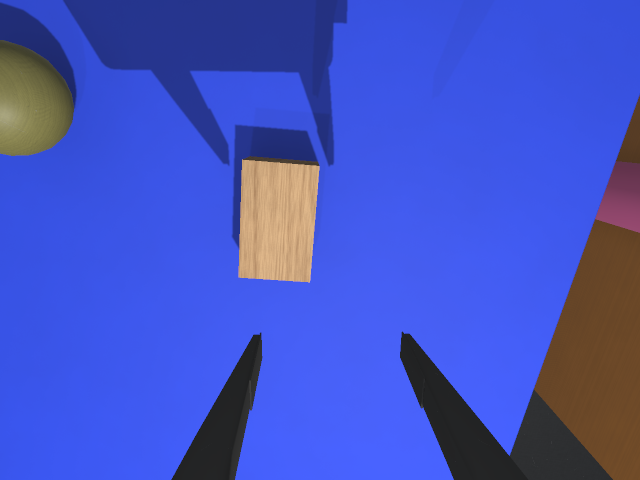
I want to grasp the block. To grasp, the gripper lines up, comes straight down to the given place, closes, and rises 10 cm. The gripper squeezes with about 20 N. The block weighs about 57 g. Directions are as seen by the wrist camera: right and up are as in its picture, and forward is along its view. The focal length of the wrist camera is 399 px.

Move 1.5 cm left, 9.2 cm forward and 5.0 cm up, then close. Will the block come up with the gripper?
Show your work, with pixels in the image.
Open fingertips: [259, 226] and [347, 227]
Their height above the table: 1.3 cm
Way in: a finger hits the block at [255, 243].
Answer: No

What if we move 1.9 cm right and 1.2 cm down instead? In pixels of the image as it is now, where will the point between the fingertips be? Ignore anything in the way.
[380, 375]

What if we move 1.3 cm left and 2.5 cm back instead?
[296, 364]

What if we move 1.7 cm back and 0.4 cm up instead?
[333, 344]

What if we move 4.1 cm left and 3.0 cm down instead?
[230, 419]

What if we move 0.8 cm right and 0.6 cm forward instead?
[350, 341]

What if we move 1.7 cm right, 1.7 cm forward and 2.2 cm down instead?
[367, 384]

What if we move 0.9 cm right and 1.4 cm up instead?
[353, 308]

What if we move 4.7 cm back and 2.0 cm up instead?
[336, 316]
